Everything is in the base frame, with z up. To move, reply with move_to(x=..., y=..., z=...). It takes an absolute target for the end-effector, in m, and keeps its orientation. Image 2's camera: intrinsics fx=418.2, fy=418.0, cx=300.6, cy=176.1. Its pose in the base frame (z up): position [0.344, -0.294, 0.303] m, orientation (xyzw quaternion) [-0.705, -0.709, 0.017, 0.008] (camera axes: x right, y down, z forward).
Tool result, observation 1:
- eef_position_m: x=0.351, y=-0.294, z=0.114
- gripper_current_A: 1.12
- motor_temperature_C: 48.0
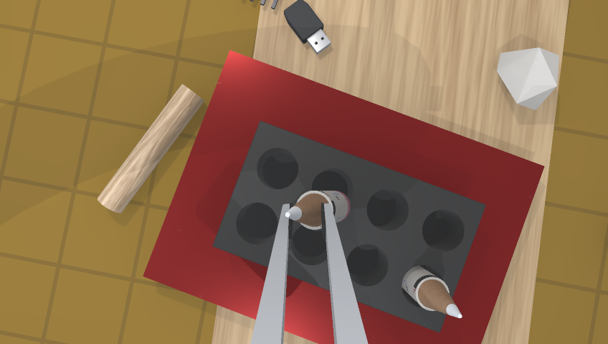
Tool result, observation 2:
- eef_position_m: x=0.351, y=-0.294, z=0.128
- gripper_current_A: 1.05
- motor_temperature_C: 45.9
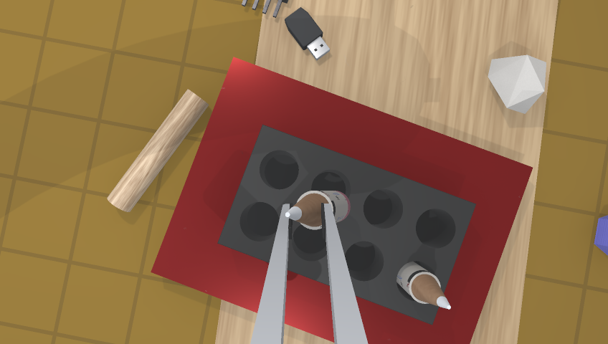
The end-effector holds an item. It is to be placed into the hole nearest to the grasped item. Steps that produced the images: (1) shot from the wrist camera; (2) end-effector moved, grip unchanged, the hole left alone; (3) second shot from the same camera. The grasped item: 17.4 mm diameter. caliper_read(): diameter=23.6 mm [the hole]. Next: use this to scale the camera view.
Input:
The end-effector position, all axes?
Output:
x=0.351, y=-0.294, z=0.128
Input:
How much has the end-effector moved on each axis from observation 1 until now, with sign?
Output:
x=0.000, y=0.000, z=0.014
